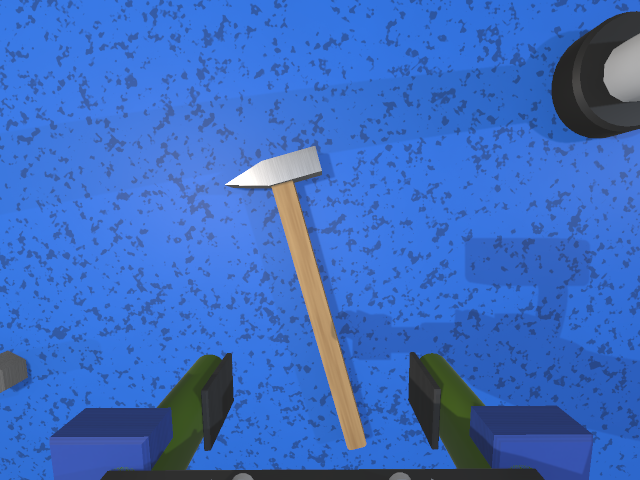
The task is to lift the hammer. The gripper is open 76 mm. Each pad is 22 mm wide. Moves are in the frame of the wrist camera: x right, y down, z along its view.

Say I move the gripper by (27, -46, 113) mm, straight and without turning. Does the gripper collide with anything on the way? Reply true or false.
true

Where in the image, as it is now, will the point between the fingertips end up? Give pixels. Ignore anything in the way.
(349, 254)

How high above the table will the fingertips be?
3 mm
